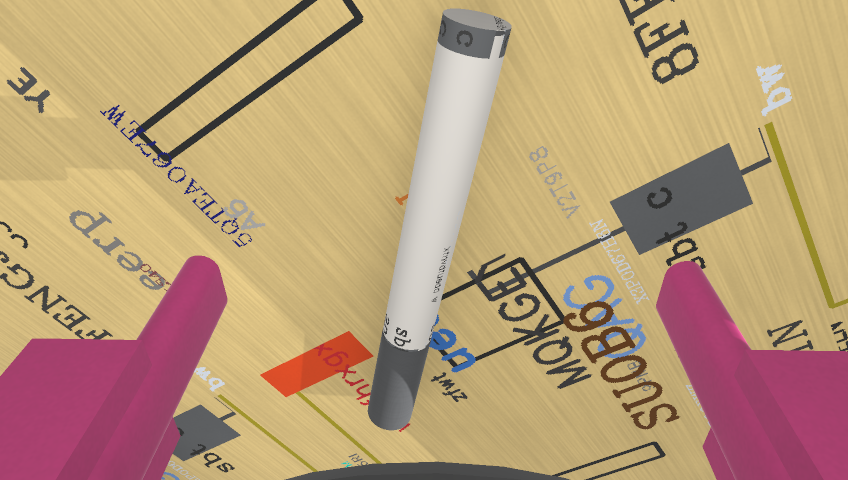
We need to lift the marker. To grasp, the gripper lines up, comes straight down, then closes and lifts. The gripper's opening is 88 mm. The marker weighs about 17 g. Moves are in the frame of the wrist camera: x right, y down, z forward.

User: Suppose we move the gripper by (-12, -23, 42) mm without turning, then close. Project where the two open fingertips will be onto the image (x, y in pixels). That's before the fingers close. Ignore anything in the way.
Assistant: (235, 185) and (552, 187)

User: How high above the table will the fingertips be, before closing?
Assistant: 5 mm

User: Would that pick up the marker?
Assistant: Yes.

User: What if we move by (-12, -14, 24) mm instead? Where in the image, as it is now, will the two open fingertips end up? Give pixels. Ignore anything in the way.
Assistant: (210, 215) and (566, 219)

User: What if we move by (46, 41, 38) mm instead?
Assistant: (444, 418) and (771, 424)

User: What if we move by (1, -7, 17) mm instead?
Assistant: (256, 245) and (632, 249)
